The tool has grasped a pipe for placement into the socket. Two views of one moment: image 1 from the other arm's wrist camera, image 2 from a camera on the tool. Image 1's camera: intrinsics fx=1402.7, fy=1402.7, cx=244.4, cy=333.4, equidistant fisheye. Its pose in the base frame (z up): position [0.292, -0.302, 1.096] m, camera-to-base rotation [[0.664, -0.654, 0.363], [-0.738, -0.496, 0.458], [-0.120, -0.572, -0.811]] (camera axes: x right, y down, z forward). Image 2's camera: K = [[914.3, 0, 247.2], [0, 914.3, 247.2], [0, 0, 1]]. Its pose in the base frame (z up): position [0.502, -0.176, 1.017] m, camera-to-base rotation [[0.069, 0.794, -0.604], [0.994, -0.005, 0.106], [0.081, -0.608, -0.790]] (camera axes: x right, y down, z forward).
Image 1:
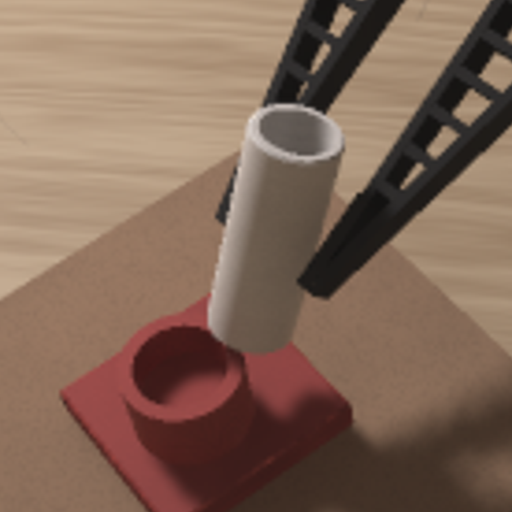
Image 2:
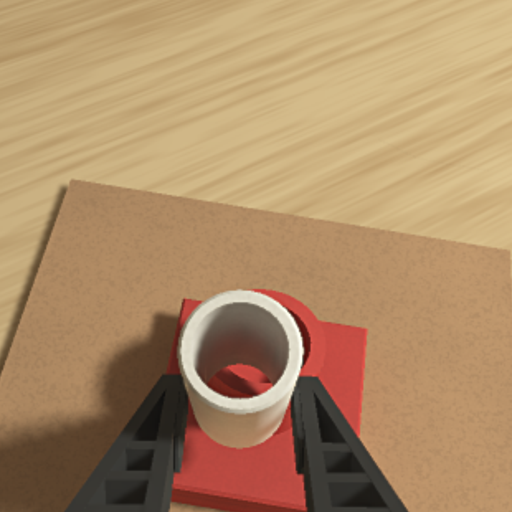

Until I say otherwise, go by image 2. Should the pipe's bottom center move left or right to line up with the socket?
right

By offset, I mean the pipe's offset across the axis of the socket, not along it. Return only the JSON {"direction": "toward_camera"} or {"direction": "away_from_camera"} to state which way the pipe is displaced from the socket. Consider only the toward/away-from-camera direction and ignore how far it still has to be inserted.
{"direction": "toward_camera"}

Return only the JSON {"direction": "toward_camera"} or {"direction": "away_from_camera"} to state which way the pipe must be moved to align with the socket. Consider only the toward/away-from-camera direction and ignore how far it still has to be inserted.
{"direction": "away_from_camera"}

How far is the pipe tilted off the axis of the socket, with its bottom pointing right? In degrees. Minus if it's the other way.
1

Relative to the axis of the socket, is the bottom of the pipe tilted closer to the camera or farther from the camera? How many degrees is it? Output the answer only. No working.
20 deg farther
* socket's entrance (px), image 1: [179, 365]
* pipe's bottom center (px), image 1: [251, 321]
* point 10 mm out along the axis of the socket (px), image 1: [172, 340]
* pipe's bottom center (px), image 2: [239, 400]
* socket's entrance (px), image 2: [263, 340]
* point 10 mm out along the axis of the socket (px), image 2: [267, 317]
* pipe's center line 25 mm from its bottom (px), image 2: [239, 380]
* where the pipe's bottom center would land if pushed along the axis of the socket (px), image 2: [238, 408]
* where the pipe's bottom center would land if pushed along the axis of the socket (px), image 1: [253, 331]

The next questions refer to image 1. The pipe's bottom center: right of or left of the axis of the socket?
right

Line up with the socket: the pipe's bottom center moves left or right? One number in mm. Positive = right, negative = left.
-17.8

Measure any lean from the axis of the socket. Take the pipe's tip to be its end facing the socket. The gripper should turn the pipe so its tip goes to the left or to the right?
So the tip goes to the right.

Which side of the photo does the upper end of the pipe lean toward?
The right.
